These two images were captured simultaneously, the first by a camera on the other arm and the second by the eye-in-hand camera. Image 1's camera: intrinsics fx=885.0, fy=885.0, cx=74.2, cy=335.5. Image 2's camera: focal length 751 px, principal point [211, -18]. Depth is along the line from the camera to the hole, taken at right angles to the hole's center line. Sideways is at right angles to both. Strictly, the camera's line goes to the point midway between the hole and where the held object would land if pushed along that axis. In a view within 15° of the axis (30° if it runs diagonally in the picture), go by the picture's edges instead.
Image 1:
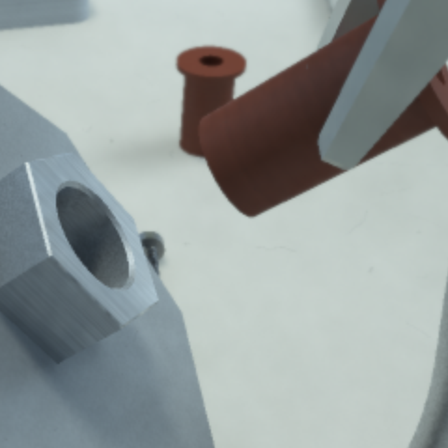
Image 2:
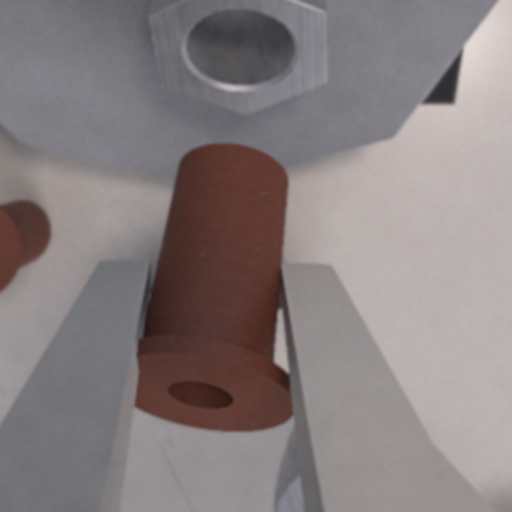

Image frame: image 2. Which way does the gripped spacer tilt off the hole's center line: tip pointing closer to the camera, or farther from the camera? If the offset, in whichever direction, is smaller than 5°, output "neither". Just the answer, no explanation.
neither

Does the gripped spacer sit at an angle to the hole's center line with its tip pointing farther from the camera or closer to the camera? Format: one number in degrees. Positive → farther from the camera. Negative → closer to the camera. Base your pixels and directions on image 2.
-1.3

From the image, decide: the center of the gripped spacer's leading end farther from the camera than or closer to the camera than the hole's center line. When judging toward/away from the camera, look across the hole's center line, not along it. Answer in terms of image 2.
Farther

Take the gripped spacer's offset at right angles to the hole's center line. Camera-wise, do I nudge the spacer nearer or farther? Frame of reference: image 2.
nearer

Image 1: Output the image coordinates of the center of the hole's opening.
[97, 235]

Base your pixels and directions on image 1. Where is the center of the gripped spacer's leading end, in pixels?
[230, 166]

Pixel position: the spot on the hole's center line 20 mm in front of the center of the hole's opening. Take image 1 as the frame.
[195, 174]

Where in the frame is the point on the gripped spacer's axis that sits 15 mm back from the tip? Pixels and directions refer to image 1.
[318, 118]

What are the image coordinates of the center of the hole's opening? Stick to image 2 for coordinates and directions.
[239, 52]

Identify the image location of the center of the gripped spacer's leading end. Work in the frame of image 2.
[232, 177]

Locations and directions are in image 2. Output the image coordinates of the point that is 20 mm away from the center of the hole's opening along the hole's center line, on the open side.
[235, 142]

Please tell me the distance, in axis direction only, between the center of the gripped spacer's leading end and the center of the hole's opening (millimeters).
25.2 mm

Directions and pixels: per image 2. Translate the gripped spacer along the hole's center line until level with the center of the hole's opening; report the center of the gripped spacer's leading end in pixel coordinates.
[238, 59]

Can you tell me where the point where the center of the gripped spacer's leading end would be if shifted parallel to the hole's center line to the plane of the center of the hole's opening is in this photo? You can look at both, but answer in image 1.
[104, 243]
